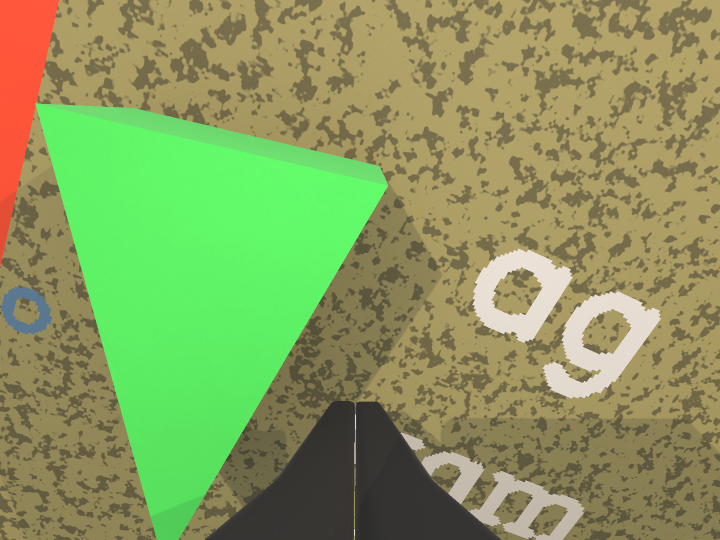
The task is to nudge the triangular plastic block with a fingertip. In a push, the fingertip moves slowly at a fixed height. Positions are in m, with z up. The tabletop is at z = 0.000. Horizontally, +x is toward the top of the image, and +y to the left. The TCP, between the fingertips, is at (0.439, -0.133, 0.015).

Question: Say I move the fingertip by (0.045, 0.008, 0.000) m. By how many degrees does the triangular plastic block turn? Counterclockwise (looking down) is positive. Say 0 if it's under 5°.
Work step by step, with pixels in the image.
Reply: The push goes from (355, 429) to (313, 237).
In the image, it goes mostly up.
The center of mass is at (221, 285).
The push's line passes right of the center of mass.
Pushing up, right of the center of mass, turns it counterclockwise.
Answer: 22
